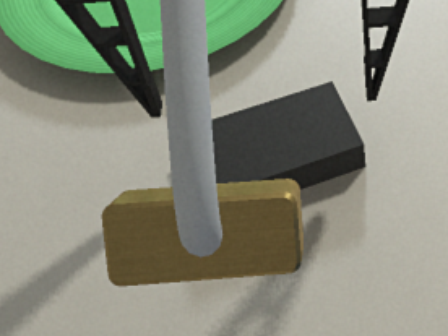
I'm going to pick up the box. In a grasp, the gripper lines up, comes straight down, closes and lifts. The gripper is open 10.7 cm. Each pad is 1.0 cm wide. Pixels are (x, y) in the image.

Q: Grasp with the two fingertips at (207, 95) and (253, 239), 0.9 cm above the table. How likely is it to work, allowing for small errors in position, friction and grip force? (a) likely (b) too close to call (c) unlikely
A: a
